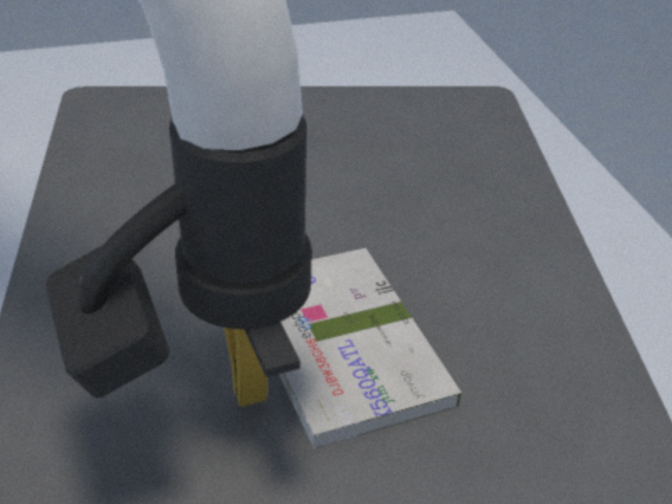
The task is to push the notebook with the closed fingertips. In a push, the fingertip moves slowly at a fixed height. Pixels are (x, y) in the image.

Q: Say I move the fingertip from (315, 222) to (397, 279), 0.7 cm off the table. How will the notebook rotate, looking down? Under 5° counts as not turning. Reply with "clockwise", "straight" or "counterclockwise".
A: clockwise
